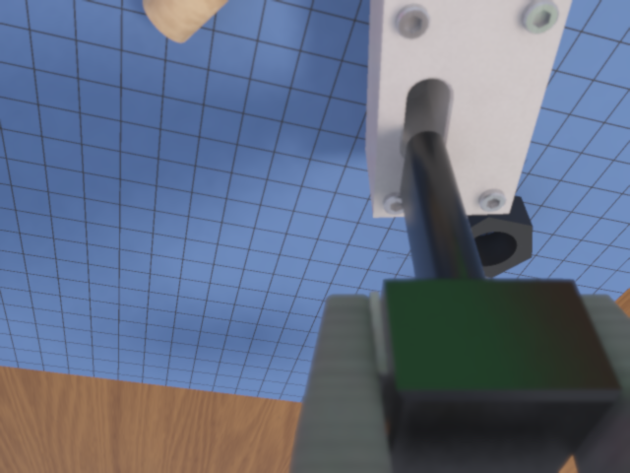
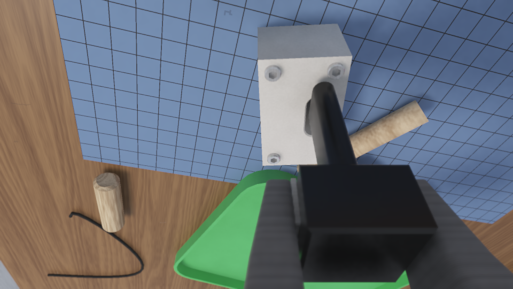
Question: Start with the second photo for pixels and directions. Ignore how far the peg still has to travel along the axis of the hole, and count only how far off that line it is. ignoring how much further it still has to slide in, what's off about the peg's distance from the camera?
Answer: it's too close
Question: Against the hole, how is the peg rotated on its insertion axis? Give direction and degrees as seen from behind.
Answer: Clockwise 3°
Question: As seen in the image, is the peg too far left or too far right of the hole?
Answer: Too far right
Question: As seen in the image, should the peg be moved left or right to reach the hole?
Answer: Left
